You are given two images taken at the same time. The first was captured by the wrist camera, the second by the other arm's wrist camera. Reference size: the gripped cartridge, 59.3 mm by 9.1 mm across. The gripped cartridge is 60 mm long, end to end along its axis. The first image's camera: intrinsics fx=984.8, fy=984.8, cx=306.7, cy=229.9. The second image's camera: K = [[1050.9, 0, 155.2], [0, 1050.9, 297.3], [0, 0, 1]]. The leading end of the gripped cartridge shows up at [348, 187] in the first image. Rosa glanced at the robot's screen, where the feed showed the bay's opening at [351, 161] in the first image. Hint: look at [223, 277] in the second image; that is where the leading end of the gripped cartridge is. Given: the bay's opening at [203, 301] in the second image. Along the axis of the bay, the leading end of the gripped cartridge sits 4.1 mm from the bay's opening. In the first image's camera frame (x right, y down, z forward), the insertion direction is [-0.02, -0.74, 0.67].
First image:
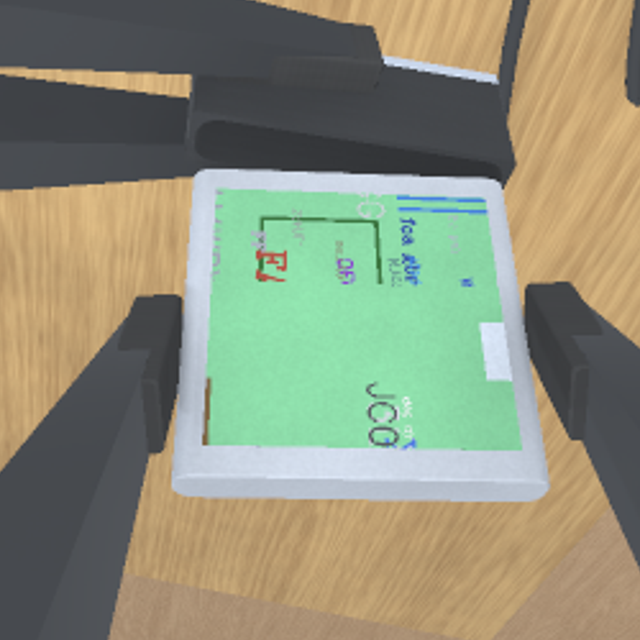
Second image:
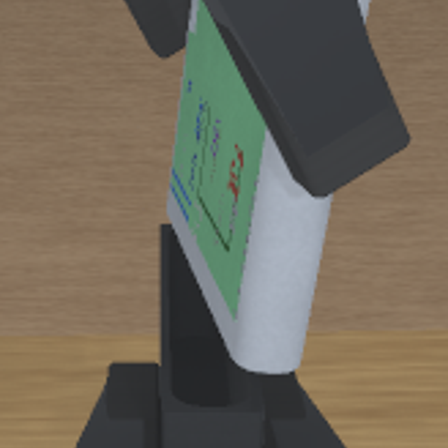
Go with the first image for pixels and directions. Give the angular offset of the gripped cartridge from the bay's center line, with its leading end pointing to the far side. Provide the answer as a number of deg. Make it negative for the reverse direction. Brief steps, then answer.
If it were straight, the gripped cartridge would be seen about 45° from end-on
It's seen about 52° from end-on
Its tail end leans 52 - 45 = 7° to the far side, so its leading end points to the near side
Final answer: -7
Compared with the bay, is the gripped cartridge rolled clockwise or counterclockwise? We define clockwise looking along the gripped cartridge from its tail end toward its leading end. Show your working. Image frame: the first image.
Across its leading end, its midline runs from [194, 181] to [499, 192]
Matched to the bay, that would run from [195, 166] to [492, 206]
So it's rolled about 9° counterclockwise
Final answer: counterclockwise
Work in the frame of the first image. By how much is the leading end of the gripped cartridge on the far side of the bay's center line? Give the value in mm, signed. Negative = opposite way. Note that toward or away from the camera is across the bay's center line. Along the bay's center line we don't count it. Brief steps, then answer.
The first image: leading end at [348, 187], bay at [351, 161]
The second image: leading end at [223, 277], bay at [203, 301]
Let g be the gap along the axis, d the offset away from the first image's camera, and s the offset to the right in the first image
s ≈ -0.9 mm
In the first image it looks 4.8 mm out along the axis: 0.69 g + 0.72 d = 4.8
In the second image it looks 2.9 mm across the axis (right is positive): 0.94 d - 0.35 s = 2.9
Solving: g = 4.1 mm, d = 2.8 mm
Final answer: 2.8
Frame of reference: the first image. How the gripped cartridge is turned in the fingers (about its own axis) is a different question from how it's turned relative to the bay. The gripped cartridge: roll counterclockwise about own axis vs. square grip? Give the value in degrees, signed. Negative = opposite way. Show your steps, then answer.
Across its leading end, its midline runs from [194, 181] to [499, 192]
Square in the fingers, that would run from [195, 190] to [502, 184]
So it's rolled about 5° clockwise
Final answer: -5
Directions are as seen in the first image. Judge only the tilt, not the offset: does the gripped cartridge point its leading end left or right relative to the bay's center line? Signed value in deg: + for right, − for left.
1
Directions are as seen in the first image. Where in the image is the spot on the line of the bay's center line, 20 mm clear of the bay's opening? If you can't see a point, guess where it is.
[356, 239]
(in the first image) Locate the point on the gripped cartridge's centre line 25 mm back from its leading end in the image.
[353, 297]
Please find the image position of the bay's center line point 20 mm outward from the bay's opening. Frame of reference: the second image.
[206, 178]
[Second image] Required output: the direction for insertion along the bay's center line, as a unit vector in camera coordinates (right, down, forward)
[0.00, 0.90, 0.44]
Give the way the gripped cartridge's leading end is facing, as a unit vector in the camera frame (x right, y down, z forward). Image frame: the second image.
[-0.11, 0.90, 0.42]
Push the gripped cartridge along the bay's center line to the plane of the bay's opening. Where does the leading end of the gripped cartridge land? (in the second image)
[222, 301]
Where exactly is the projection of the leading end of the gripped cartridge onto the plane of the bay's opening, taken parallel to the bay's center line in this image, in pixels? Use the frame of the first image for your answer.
[347, 172]
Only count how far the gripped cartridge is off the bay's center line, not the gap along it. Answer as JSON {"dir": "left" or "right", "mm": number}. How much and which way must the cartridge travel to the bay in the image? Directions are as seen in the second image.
{"dir": "left", "mm": 2.9}
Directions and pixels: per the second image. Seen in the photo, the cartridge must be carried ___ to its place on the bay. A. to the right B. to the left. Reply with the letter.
B
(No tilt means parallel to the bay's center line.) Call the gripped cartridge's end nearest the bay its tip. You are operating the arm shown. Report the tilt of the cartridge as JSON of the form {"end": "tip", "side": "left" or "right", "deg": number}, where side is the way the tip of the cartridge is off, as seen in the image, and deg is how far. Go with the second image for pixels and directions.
{"end": "tip", "side": "left", "deg": 6}
